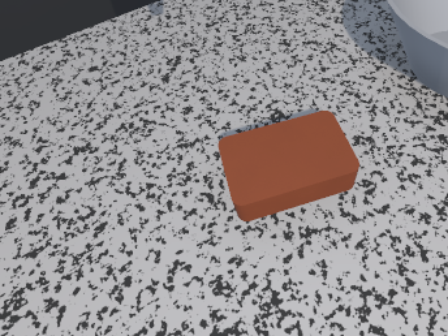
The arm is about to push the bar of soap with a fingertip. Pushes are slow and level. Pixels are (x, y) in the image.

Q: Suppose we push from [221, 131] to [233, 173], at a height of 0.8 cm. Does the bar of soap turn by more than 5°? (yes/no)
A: yes
